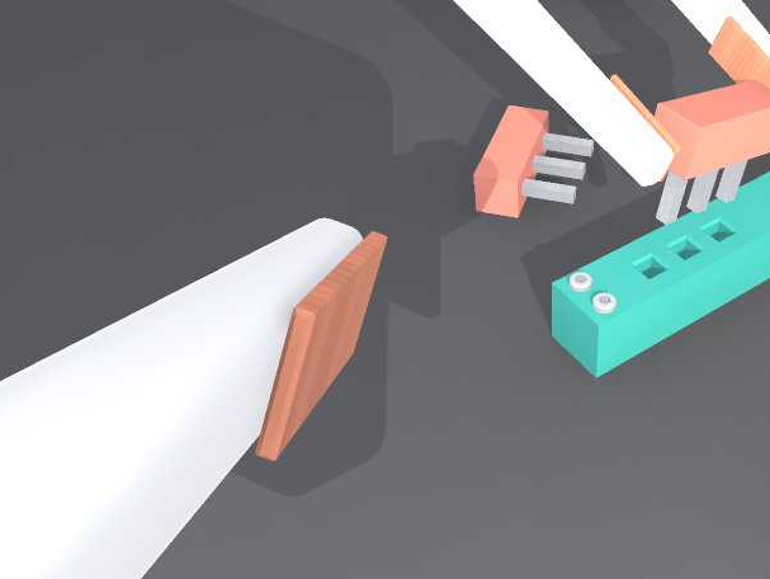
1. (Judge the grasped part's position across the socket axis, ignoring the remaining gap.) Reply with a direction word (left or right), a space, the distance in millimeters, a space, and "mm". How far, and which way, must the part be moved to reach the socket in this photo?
left 1 mm

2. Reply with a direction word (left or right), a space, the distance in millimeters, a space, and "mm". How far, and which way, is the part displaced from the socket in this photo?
right 1 mm

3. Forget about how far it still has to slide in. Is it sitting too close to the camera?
No

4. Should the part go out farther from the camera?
No

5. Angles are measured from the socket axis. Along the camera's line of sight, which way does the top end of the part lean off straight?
Away from the camera

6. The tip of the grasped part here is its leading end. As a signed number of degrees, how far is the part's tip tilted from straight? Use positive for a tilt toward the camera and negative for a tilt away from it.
+10°

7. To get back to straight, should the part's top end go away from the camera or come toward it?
Toward

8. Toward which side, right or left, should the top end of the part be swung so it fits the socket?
left

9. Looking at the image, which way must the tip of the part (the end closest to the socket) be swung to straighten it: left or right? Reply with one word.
right

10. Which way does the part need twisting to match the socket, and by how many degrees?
Clockwise, 5°

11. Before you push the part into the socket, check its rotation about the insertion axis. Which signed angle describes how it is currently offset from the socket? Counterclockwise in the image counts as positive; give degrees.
+5°

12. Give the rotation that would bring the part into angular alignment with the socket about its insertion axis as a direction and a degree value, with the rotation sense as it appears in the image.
clockwise 5 deg
